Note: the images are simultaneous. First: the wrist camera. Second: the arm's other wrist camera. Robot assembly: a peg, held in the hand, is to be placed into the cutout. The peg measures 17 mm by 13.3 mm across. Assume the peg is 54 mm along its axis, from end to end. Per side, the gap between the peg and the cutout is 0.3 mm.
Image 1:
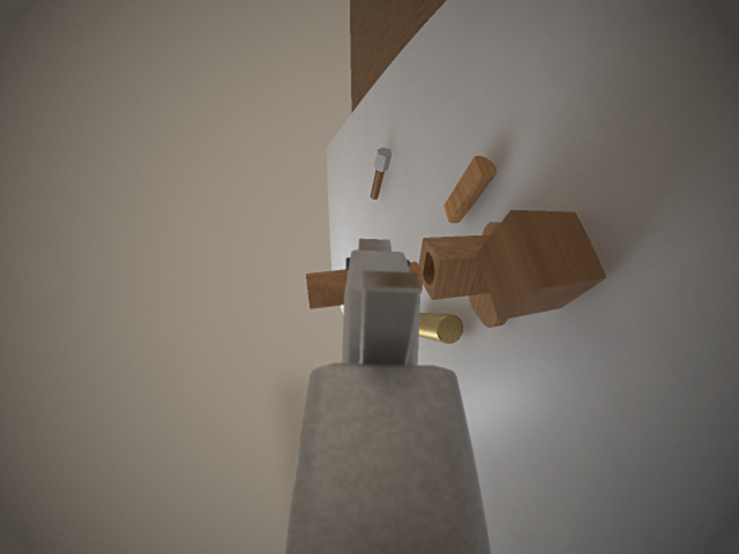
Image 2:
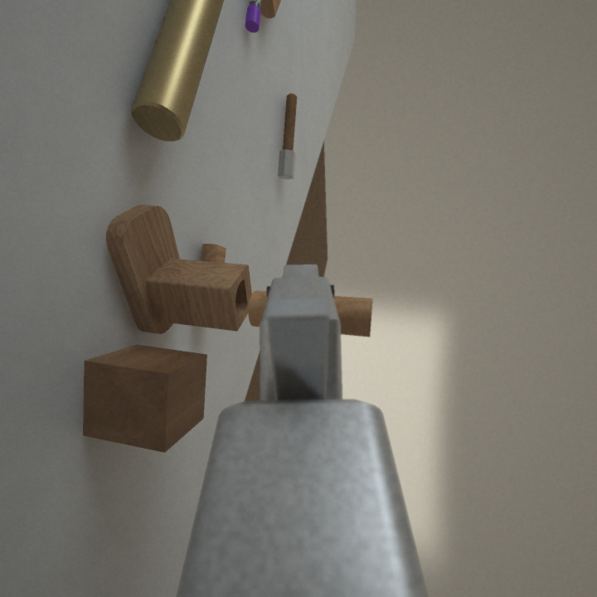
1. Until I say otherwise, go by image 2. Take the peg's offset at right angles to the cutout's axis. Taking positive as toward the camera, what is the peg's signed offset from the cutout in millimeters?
+6.3 mm
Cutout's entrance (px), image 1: (427, 268)
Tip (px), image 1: (416, 278)
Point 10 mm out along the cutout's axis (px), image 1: (410, 270)
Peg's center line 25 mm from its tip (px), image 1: (367, 284)
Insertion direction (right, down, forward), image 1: [0.98, -0.08, 0.20]
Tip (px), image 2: (254, 308)
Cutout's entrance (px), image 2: (242, 297)
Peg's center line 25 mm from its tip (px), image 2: (306, 312)
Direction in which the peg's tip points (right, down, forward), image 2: [-0.97, -0.07, 0.21]
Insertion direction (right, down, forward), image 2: [-0.98, -0.10, 0.19]
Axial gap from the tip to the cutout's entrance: 9.0 mm
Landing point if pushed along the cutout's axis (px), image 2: (236, 306)
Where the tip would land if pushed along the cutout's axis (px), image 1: (433, 276)
